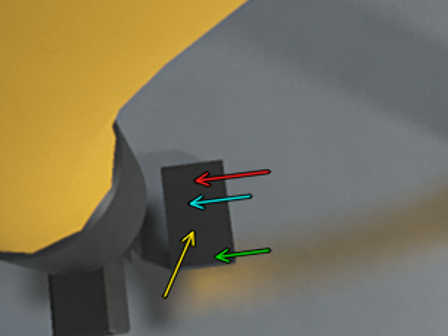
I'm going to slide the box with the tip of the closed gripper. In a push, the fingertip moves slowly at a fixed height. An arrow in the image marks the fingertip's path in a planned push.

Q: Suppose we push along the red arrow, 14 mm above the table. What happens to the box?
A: It slides, and turns counterclockwise by about 30° (seen from above).

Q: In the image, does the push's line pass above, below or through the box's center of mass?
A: Above it
